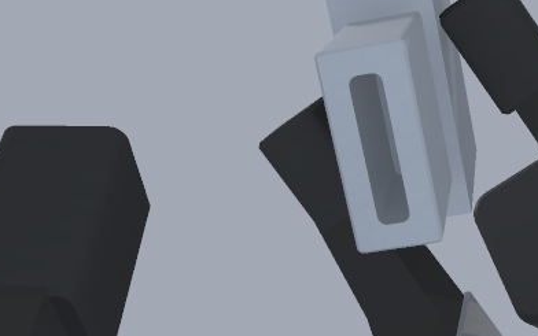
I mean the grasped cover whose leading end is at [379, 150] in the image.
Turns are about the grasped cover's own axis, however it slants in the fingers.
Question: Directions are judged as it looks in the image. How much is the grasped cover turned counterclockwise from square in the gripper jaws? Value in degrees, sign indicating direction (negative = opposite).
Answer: -25

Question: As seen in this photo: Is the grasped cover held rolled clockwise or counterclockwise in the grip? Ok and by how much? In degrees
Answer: 25° clockwise

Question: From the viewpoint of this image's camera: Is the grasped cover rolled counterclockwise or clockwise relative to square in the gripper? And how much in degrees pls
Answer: 25° clockwise

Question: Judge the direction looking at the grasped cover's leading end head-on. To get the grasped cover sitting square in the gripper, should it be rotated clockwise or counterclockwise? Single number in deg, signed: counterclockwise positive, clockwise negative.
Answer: 25
